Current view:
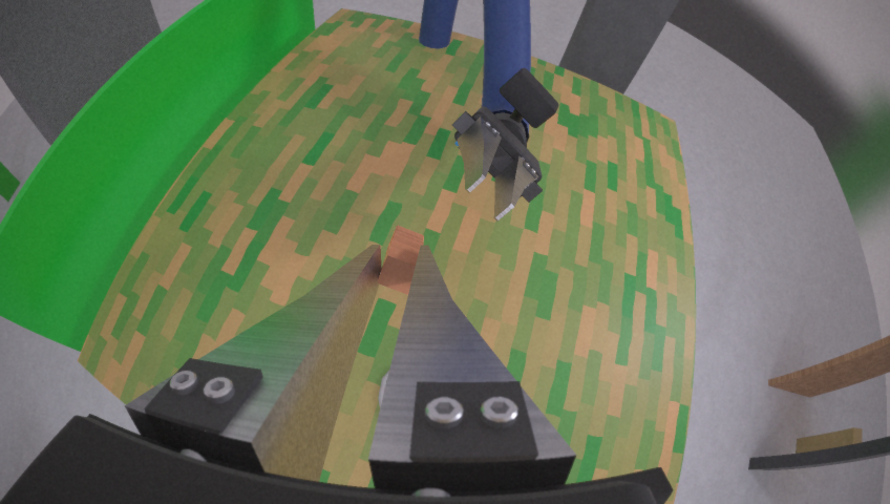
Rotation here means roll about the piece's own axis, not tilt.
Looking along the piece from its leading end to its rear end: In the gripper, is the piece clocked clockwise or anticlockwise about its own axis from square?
anticlockwise
